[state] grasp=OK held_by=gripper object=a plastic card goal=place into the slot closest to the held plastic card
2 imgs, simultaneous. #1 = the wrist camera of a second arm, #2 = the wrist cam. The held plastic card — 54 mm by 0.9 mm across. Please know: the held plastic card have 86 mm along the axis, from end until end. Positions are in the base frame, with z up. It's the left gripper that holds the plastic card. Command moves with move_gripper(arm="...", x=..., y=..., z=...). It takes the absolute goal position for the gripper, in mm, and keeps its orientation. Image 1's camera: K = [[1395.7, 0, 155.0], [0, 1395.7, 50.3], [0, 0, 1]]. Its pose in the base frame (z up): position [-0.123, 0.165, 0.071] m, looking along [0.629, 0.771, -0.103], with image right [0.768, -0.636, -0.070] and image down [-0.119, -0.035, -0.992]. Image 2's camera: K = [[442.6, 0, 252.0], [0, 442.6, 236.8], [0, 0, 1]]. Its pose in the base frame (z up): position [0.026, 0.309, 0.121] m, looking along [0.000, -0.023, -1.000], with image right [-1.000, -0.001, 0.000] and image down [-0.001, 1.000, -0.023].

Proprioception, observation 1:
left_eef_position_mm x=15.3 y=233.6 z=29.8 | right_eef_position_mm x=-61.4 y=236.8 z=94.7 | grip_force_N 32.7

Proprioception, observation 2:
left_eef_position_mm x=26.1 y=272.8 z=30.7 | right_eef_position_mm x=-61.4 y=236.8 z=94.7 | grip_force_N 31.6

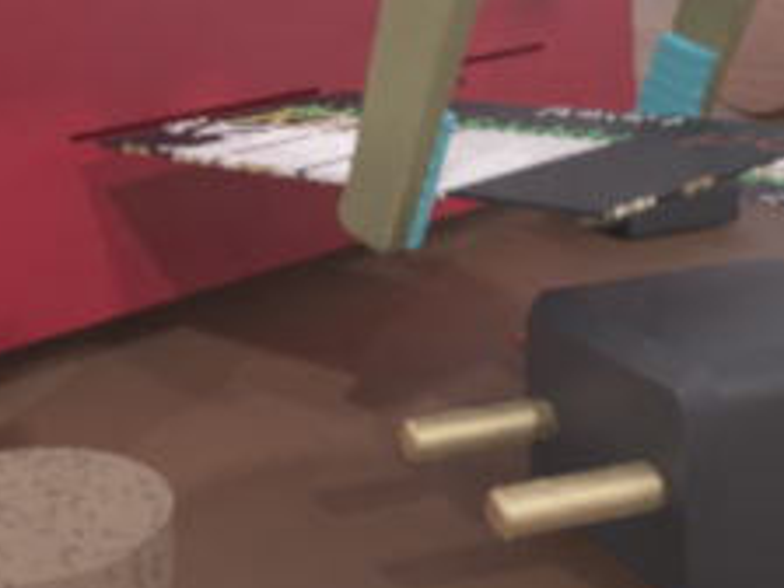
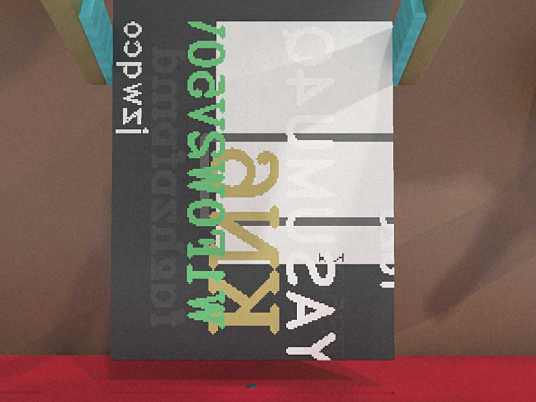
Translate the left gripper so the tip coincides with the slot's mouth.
move_gripper(arm="left", x=26.3, y=279.0, z=30.8)

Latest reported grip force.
31.6 N
